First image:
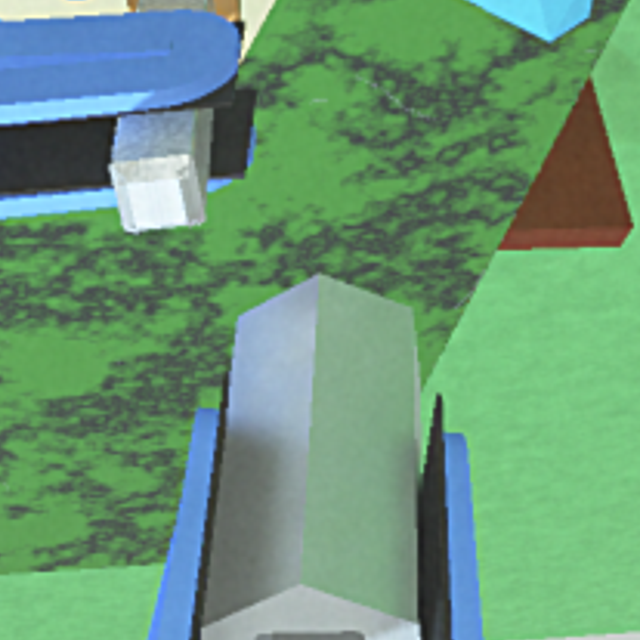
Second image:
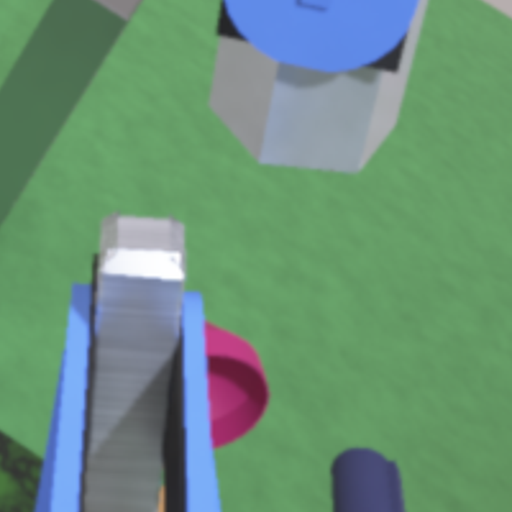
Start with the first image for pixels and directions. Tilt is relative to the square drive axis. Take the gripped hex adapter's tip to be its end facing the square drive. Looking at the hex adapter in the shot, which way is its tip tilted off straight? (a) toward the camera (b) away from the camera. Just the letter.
a

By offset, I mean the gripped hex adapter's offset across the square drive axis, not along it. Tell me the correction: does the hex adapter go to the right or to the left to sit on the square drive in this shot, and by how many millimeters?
To the left, 20.0 millimeters

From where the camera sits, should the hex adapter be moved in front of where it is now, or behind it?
in front

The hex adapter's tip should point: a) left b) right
a
